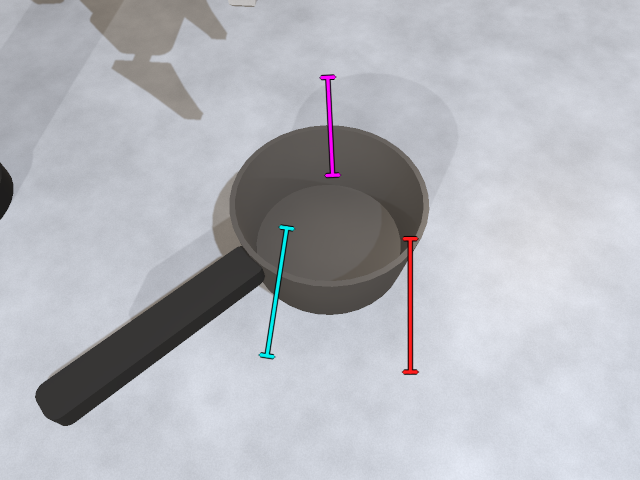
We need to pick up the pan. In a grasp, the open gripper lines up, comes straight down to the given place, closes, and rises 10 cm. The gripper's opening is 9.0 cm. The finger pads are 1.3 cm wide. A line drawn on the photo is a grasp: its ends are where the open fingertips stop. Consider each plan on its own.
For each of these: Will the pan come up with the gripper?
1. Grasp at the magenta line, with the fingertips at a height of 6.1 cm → No.
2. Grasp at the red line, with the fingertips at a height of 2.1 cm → No.
